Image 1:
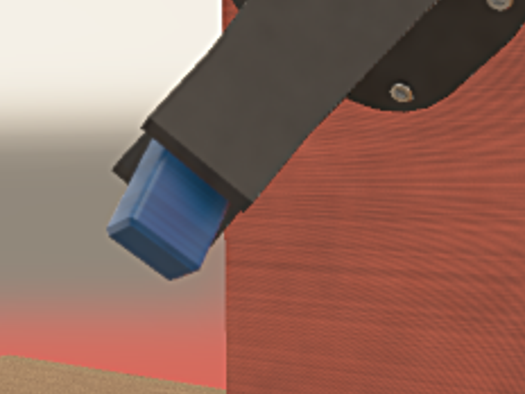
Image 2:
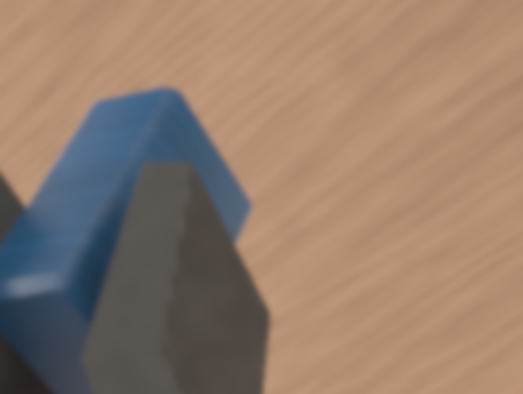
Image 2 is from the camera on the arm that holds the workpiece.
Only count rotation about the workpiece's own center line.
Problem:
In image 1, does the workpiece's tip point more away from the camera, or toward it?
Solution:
Toward
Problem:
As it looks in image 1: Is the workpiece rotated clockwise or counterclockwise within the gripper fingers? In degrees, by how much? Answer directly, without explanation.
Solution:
Clockwise, 14°
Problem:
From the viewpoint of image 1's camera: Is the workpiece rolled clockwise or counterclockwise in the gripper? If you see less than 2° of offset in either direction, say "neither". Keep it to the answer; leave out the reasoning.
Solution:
Clockwise
